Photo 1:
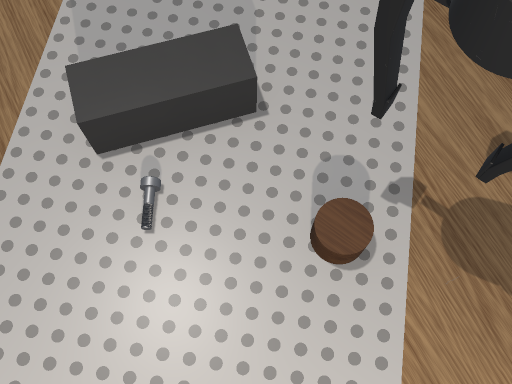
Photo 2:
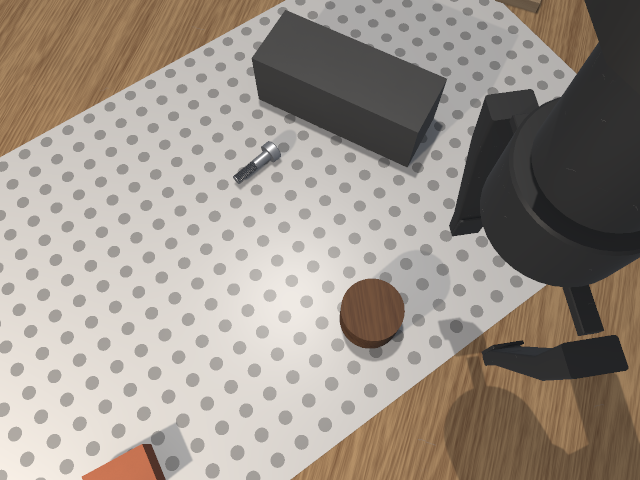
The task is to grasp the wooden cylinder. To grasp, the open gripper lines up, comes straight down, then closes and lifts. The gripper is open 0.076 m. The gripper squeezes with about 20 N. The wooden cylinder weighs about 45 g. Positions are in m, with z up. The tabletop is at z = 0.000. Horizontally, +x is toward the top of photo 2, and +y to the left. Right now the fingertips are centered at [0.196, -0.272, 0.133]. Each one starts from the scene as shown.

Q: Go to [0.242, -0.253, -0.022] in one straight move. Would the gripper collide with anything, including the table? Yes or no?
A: Yes

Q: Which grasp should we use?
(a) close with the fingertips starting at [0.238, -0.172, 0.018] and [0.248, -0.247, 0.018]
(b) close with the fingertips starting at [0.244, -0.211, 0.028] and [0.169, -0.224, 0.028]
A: (b)

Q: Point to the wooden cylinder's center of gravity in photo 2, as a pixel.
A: [370, 314]
